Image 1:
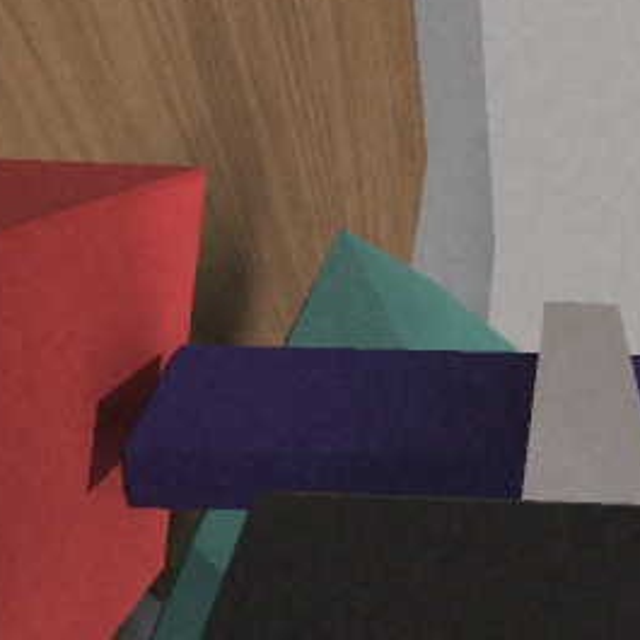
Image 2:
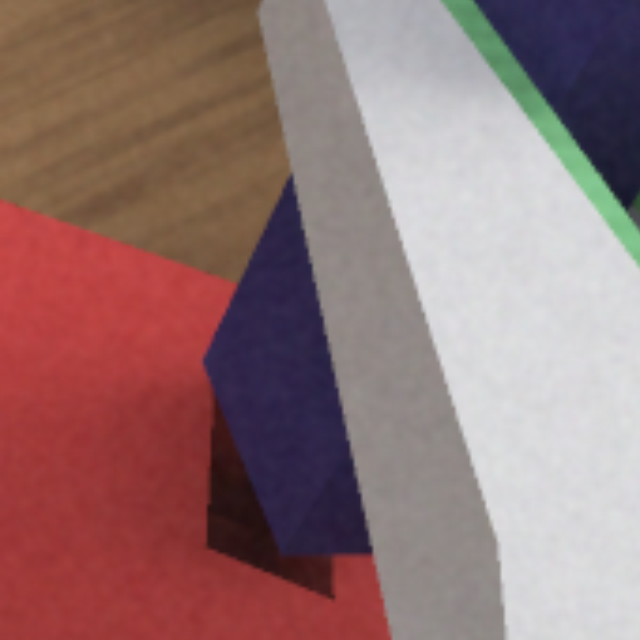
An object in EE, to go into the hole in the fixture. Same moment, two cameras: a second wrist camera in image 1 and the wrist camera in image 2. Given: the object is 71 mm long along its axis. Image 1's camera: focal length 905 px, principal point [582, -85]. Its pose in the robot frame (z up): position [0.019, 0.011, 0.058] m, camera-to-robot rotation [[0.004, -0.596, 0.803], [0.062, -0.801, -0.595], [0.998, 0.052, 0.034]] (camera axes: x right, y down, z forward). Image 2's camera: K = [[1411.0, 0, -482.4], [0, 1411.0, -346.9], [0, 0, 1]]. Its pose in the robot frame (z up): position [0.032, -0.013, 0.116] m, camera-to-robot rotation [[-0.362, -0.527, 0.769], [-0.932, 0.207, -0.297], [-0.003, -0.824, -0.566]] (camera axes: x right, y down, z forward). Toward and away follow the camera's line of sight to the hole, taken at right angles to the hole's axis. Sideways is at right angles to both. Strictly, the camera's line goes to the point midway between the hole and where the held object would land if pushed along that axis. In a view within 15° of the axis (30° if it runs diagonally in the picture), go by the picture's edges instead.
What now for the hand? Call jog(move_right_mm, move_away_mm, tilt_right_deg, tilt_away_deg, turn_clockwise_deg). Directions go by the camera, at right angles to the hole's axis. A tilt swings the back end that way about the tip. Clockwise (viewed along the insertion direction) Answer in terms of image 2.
jog(-0.2, -0.3, 1, 0, 24)
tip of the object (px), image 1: [148, 421]
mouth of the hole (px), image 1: [127, 417]
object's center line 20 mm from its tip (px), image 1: [380, 425]
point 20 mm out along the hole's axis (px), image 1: [359, 425]
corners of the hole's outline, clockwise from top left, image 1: [97, 401], [162, 351], [153, 431], [86, 495]
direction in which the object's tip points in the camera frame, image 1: [-1.00, -0.04, -0.04]
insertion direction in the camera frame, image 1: [-1.00, -0.05, -0.03]
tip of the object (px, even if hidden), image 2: [284, 458]
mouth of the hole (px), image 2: [270, 473]
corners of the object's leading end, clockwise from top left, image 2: [214, 378], [284, 378], [362, 546], [284, 547]
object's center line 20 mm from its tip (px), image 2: [394, 268]
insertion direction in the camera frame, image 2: [0.00, 0.82, 0.57]
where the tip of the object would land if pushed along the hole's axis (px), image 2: [276, 472]
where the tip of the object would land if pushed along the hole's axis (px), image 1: [128, 420]
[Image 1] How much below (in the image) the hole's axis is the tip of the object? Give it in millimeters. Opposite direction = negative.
0.2
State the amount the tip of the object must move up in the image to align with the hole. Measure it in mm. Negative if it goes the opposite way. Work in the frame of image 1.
0.2
